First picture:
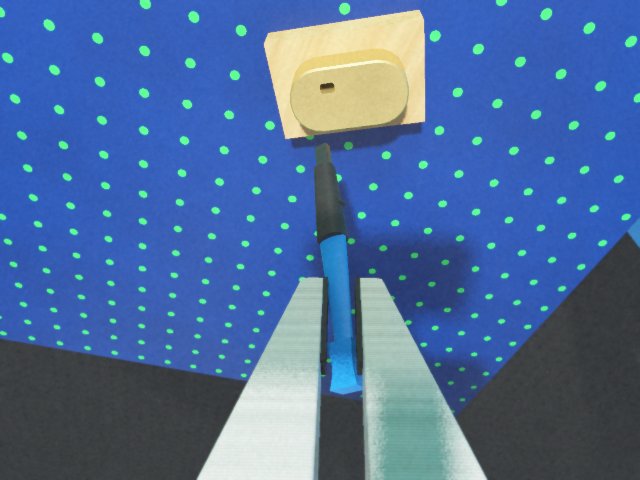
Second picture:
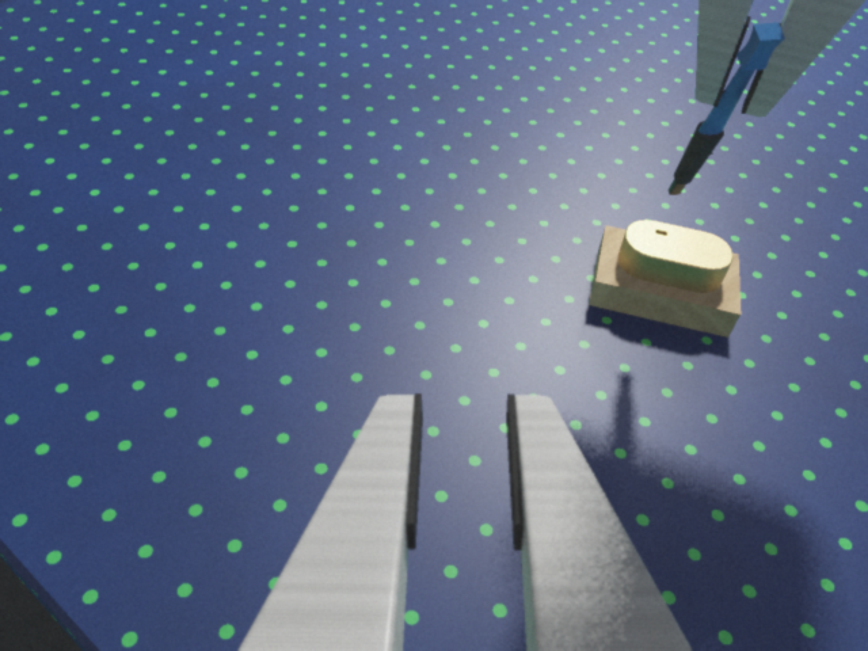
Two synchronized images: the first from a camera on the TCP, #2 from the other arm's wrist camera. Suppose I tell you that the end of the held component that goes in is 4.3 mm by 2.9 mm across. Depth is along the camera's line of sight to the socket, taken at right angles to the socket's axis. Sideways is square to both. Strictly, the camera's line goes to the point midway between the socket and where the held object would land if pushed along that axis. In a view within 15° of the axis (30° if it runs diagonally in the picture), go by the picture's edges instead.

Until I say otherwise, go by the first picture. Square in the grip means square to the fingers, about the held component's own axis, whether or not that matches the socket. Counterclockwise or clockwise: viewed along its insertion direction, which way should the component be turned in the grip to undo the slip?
It should be turned clockwise in the grip.
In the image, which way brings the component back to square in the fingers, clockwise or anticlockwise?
clockwise
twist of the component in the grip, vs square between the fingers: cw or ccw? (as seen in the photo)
ccw
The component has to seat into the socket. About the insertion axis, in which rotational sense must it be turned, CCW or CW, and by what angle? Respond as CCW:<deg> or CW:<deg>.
CW:24.1
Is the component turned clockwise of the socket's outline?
No.
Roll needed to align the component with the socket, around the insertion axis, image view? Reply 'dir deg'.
cw 24.1
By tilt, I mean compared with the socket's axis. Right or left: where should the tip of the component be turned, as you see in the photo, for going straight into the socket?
right
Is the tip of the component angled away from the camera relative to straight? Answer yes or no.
no
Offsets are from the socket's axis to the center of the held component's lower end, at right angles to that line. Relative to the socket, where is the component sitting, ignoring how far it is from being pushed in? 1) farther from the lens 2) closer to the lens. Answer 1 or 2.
1
